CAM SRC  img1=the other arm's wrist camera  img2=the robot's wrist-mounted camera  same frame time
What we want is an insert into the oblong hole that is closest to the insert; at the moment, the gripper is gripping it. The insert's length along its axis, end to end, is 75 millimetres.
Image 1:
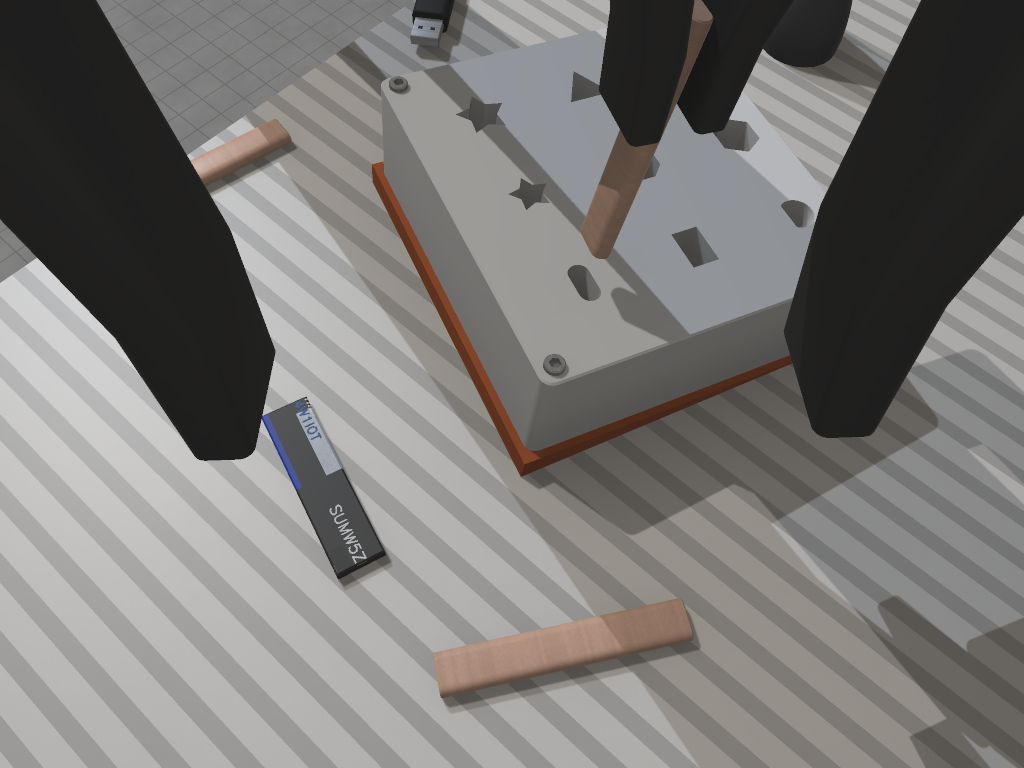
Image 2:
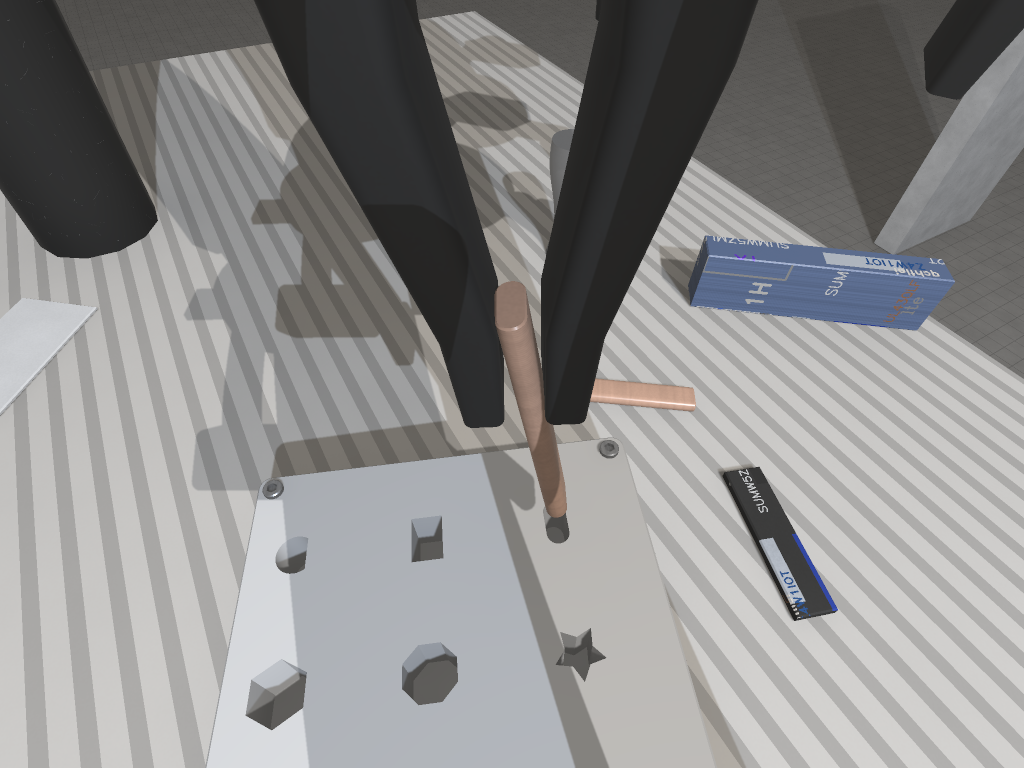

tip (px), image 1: [594, 243]
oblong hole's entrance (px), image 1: [584, 282]
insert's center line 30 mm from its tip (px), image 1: [628, 162]
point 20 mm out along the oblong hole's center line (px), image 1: [596, 239]
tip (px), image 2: [555, 496]
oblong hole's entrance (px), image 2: [556, 522]
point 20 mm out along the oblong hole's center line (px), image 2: [557, 489]
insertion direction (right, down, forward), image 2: [0.04, 0.64, 0.77]
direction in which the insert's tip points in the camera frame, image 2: [0.17, 0.61, 0.77]
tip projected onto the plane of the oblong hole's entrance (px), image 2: [554, 524]
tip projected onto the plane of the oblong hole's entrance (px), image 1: [584, 280]

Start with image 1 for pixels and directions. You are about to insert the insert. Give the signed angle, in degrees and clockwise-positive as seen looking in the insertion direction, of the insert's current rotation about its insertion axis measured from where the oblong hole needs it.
+6°

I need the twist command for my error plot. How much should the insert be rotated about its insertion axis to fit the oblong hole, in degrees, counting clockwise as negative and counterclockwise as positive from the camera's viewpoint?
6°

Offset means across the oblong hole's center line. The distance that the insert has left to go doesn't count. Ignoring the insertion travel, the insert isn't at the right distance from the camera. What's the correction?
Bring it closer to the camera.

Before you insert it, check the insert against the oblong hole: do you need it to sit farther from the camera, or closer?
Closer

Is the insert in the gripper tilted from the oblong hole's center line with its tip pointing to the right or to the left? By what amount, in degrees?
left, 5 degrees

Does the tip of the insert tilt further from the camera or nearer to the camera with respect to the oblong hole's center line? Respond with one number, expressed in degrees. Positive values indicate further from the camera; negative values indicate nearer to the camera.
-5

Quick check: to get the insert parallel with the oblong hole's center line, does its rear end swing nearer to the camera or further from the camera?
nearer

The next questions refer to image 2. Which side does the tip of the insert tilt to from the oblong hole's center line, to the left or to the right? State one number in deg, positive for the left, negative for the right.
-7

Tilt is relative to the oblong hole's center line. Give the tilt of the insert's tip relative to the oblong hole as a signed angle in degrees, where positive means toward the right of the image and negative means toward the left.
+7°

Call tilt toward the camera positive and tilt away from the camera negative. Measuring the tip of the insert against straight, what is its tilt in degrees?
-2°

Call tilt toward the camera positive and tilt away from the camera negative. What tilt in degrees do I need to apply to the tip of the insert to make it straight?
+2°
